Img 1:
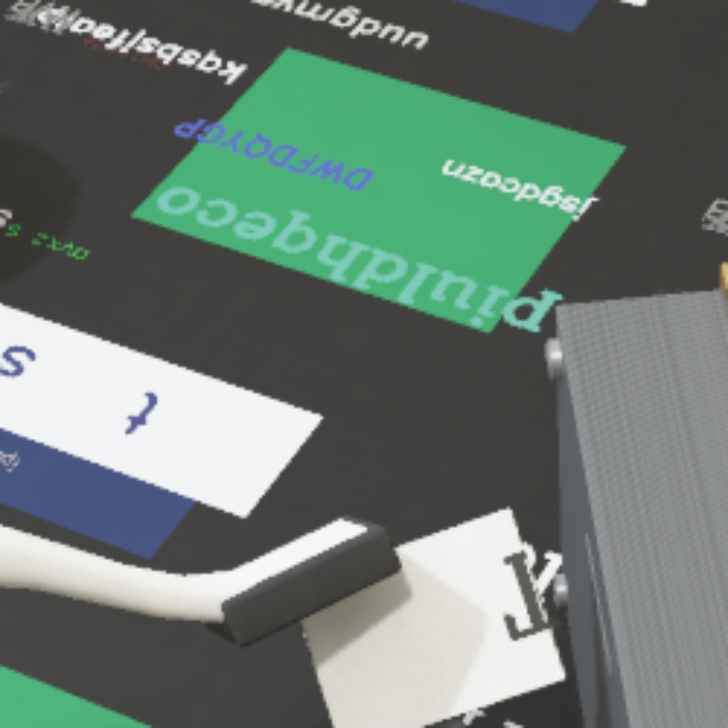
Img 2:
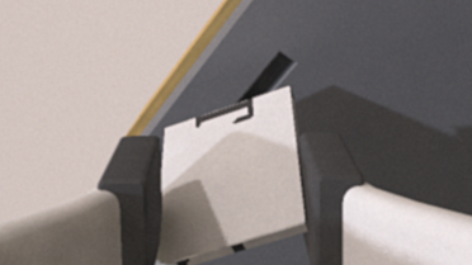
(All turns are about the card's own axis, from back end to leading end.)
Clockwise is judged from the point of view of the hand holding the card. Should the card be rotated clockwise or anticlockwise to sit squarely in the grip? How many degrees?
clockwise, 22°
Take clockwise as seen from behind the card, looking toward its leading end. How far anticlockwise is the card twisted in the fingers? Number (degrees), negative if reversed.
22
